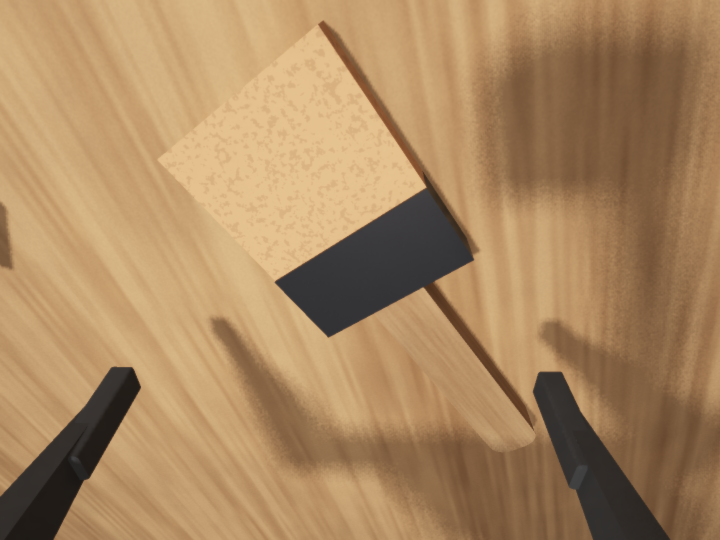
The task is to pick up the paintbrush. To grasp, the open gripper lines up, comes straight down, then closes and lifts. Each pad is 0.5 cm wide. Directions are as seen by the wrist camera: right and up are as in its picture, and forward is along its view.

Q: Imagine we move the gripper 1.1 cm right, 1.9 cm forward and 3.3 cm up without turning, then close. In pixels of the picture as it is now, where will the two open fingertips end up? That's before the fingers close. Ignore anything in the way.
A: [206, 252] and [546, 253]

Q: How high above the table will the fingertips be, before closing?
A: 0.6 cm

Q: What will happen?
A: It's held firmly, and lifts cleanly.
